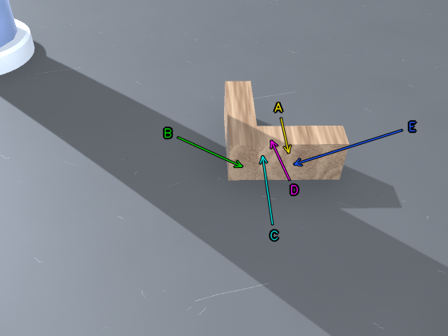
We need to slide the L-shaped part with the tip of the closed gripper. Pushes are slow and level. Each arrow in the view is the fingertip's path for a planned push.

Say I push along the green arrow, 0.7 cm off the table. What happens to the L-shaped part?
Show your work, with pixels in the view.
The push goes from (178, 137) to (241, 166).
In the view, it goes mostly right.
The center of mass is at (264, 138). Projected to the push's height, it's at (263, 149).
The push's line passes below the center of mass.
Pushing right, below the center of mass, turns it counterclockwise.
Answer: It slides, and turns counterclockwise by about 20° (seen from above).
